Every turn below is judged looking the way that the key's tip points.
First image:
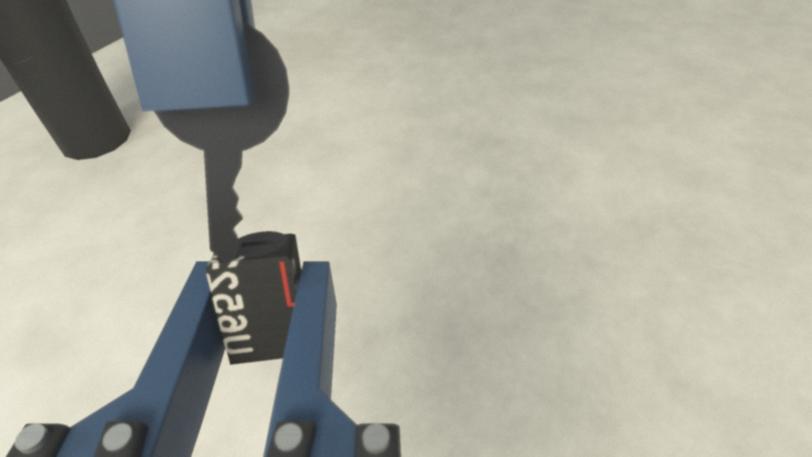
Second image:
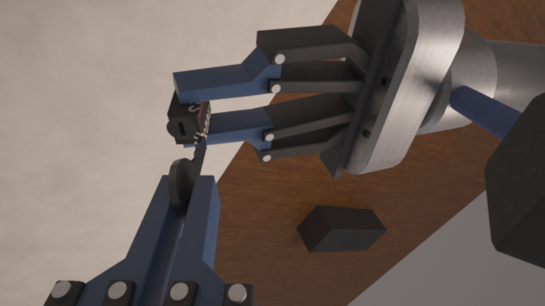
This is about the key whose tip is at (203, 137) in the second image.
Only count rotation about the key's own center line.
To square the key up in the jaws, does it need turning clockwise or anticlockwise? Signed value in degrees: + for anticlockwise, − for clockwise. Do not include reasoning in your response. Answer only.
-13

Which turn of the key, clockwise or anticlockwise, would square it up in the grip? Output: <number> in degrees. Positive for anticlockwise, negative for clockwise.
-13
